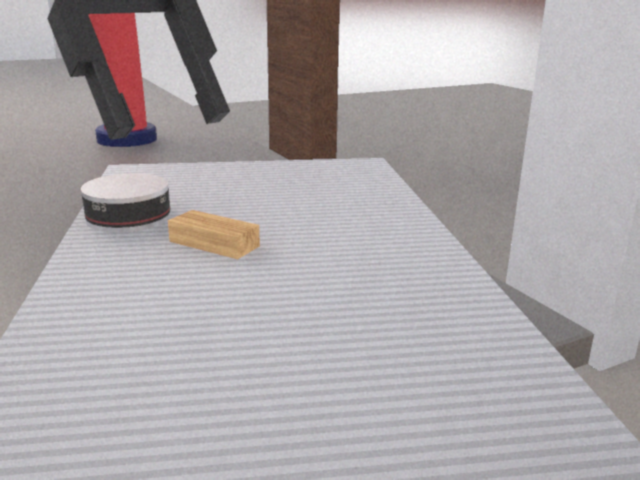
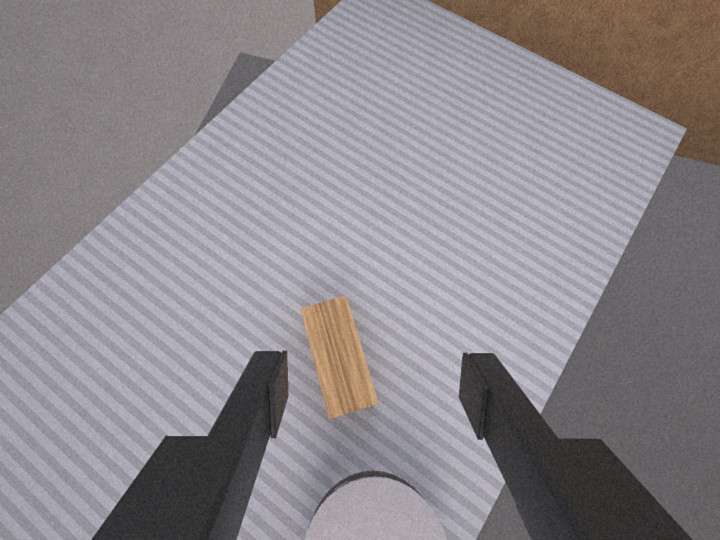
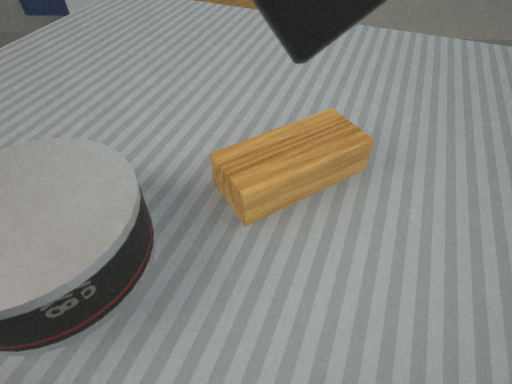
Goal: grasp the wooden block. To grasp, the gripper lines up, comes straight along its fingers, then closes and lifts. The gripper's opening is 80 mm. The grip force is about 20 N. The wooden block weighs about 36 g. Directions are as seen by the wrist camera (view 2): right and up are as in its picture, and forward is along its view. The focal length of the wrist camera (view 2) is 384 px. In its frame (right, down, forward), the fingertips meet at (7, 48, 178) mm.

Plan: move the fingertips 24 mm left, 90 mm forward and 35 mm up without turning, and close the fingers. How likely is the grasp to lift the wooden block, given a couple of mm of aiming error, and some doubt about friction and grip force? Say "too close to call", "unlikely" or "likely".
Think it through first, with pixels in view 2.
Open fingertips: (277, 288) and (392, 290)
Their height above the table: 39 mm
Way in: clear.
Between the pads: nothing. They close 13 mm short of it.
Answer: unlikely

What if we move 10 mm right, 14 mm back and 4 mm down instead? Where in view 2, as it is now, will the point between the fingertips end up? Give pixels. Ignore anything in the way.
(398, 391)

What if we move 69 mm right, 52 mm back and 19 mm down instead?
(589, 475)
